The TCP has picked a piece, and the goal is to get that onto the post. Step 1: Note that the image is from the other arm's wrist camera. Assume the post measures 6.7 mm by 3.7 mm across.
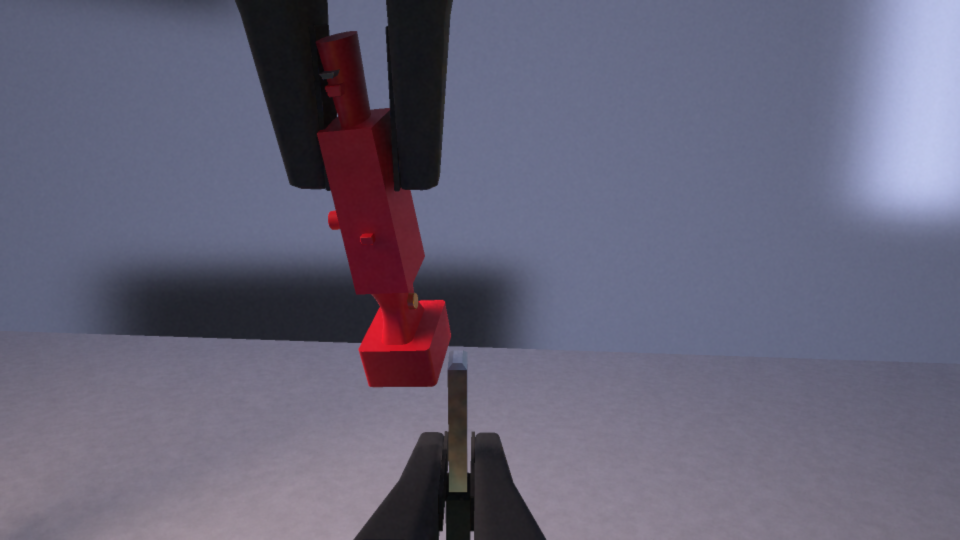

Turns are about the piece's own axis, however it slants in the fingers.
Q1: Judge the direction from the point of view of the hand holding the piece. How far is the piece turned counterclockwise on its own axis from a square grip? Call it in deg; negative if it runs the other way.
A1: -8
